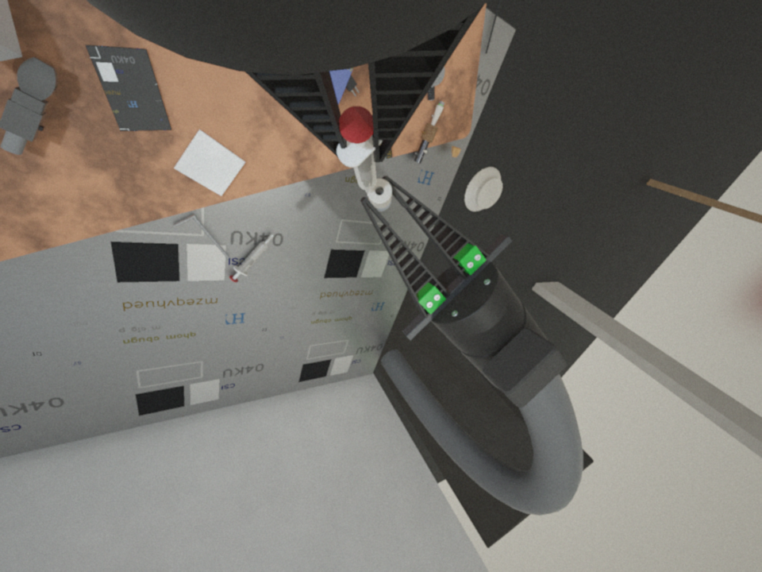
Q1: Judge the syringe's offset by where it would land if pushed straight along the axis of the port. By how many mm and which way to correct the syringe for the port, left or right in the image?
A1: 6.5 mm right
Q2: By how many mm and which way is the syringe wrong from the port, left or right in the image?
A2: 6.5 mm left
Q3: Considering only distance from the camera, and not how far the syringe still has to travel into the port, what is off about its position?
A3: It is too far from the camera
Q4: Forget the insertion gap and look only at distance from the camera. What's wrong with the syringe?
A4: Too far from the camera.
